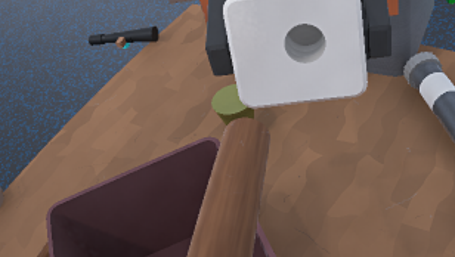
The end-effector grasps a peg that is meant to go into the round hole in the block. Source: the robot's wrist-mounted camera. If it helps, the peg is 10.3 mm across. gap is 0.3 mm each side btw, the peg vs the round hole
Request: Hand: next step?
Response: Tilt the peg's rear end 5 deg closer to the camera, pivoting on its tip. Move the peg 10.2 mm right and 13.6 mm closer to the camera. Then guide it straight in.
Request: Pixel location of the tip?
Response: x=247, y=137
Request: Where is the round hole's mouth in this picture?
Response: x=304, y=43
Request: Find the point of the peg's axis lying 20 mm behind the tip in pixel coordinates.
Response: x=232, y=199
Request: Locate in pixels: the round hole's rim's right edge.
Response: x=325, y=47
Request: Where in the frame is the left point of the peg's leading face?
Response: x=223, y=134
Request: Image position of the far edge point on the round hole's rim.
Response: x=301, y=62
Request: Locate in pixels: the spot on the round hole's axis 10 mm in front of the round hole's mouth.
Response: x=304, y=56
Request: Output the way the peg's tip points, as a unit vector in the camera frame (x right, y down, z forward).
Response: [0.01, -0.51, 0.86]
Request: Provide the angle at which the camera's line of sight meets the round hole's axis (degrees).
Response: 18
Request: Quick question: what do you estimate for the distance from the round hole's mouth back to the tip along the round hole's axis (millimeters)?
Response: 29.1
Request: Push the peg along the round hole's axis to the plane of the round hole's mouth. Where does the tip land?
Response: x=259, y=85
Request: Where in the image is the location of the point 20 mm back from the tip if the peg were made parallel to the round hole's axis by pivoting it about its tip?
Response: x=234, y=191
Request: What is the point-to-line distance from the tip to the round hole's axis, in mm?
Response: 17.0
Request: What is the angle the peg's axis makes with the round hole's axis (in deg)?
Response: 5
